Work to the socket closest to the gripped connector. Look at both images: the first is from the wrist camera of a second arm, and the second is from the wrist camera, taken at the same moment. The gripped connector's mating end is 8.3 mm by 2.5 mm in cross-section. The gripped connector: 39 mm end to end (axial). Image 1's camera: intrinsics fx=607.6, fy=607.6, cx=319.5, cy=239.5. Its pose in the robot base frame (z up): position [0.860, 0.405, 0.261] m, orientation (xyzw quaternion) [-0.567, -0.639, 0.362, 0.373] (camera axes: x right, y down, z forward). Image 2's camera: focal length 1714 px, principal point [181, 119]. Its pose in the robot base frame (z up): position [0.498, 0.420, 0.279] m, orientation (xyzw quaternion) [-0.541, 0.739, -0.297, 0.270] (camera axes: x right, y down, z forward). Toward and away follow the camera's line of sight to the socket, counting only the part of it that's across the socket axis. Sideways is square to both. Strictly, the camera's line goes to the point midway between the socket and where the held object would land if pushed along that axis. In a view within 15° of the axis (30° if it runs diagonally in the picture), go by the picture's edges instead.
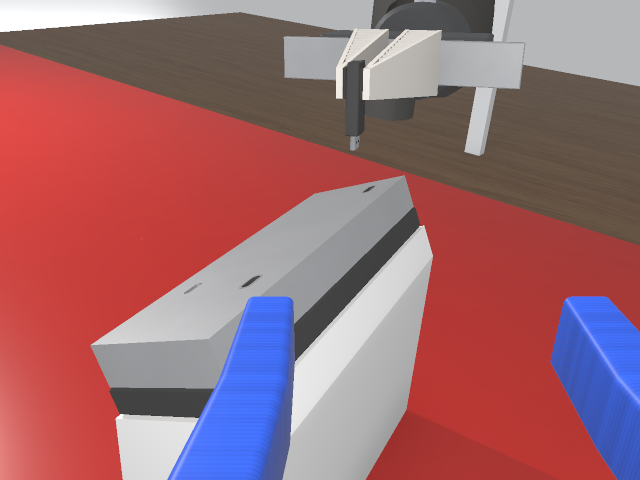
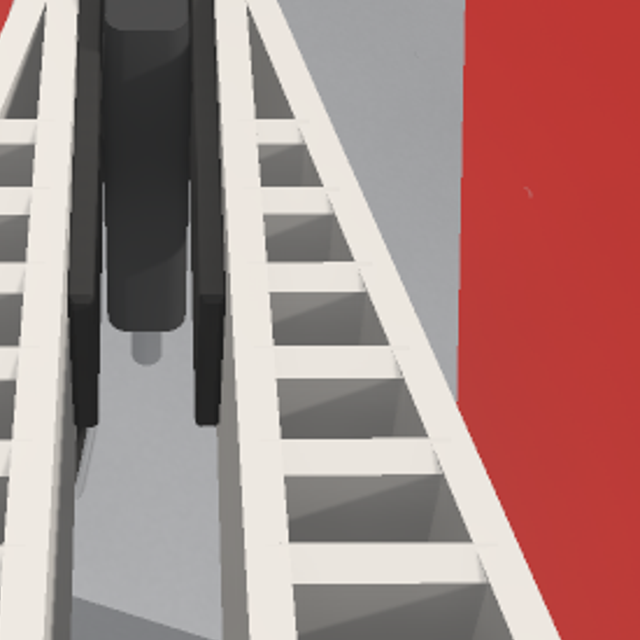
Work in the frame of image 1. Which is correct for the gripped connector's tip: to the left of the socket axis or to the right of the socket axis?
Left
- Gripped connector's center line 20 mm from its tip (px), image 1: [355, 104]
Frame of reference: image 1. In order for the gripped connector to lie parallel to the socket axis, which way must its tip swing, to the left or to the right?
Right
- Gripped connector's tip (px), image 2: [146, 326]
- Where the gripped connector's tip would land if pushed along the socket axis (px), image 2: [74, 452]
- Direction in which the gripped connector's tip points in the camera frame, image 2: [-0.01, 0.70, 0.72]
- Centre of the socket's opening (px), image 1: [368, 189]
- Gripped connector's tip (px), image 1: [354, 148]
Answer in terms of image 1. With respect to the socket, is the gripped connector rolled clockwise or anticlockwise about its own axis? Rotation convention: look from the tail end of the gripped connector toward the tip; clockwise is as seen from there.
Anticlockwise
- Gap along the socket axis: 20.1 mm
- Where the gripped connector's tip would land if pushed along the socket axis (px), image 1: [367, 189]
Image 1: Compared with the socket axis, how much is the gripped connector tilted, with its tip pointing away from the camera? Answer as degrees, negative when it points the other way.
7.3
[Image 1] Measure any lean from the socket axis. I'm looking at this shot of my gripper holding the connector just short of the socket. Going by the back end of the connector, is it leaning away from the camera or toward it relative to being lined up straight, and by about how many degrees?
Toward the camera, 7.3°
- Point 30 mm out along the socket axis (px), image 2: [177, 252]
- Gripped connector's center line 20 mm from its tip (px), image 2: [146, 162]
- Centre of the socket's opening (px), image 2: [65, 449]
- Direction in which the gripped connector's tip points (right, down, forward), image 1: [0.00, 0.92, 0.39]
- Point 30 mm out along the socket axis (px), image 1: [349, 127]
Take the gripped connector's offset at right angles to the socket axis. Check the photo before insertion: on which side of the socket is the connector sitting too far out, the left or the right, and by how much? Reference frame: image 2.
The right, 0.8 mm
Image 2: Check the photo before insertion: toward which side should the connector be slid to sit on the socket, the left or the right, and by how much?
The left, 0.8 mm
